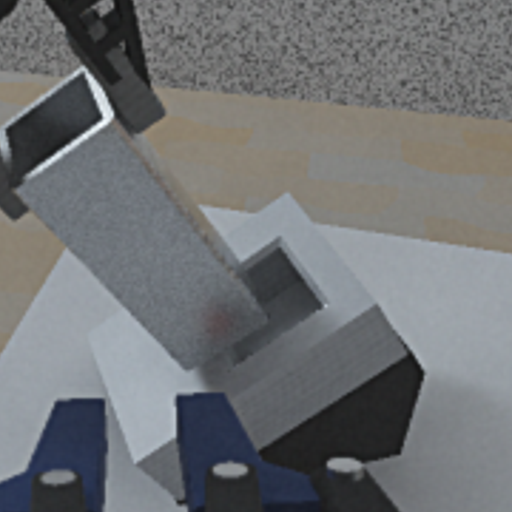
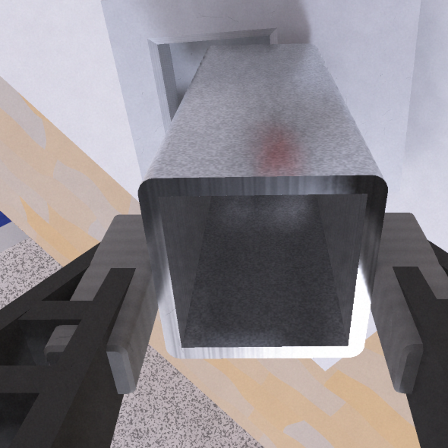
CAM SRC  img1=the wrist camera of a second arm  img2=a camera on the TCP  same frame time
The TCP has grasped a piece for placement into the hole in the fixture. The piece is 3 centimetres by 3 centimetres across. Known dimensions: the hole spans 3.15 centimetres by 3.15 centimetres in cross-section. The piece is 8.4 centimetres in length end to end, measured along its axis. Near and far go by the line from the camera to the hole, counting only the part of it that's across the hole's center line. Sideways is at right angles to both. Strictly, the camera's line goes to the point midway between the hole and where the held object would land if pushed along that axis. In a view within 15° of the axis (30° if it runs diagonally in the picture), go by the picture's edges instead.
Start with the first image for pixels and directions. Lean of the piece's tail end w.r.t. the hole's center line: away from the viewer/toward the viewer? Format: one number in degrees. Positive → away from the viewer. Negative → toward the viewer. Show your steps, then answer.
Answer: Tip at (212,314)
50 mm back along its center line: (126,212)
If it were straight, that would be at (126,212)
The difference has a component of 0.0 px toward the viewer
At about 2.17 px/mm, that's 0.0 / 2.17 = 0.0 mm
Its tail end leans asin(0.0 / 50) = 0° that way
So: 0

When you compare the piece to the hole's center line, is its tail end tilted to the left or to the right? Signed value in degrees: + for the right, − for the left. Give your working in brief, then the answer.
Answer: Tip at (212,314)
50 mm back along its center line: (126,212)
If it were straight, that would be at (126,212)
The difference has a component of 0.0 px to the right
At about 3.74 px/mm, that's 0.0 / 3.74 = 0.0 mm
Its tail end leans asin(0.0 / 50) = 0° that way
So: 0

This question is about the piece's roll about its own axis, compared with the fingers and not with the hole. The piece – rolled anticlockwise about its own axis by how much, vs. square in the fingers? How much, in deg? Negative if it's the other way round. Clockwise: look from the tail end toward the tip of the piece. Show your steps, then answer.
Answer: Across its tip, its midline runs from (172,339) to (254,287)
Square in the fingers, that would run from (171,339) to (254,287)
So it's rolled about 0°
So: 0

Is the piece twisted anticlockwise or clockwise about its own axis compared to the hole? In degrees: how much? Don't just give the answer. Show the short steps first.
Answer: Across its tip, its midline runs from (172,339) to (254,287)
Matched to the hole, that would run from (172,341) to (253,286)
So it's rolled about 3° clockwise
So: 3° clockwise

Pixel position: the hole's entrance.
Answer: (255,300)

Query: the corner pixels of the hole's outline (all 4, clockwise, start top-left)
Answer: (196,299), (277,242), (321,302), (231,363)

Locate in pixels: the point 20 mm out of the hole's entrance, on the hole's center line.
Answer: (225,262)

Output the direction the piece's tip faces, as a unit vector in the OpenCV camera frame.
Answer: [0.54, 0.55, 0.64]

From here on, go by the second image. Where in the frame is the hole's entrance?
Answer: (219,100)

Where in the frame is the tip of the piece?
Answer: (262,102)

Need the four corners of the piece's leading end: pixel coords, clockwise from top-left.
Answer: (205,45), (319,43), (313,153), (213,154)

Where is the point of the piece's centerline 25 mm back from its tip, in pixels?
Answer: (262,132)

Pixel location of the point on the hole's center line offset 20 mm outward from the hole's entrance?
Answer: (213,121)

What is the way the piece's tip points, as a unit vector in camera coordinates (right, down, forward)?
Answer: [0.01, -0.58, 0.81]

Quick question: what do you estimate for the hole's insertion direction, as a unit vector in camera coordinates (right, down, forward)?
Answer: [0.01, -0.58, 0.81]

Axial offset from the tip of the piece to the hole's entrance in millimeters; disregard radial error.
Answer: 5.6 mm

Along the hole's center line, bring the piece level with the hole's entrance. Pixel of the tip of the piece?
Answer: (262,97)

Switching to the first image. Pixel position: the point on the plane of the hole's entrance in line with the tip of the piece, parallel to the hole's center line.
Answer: (221,324)

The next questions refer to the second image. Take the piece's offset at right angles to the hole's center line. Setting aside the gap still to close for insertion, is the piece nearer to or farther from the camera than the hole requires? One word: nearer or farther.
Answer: nearer

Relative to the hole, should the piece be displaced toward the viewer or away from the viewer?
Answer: Away from the viewer
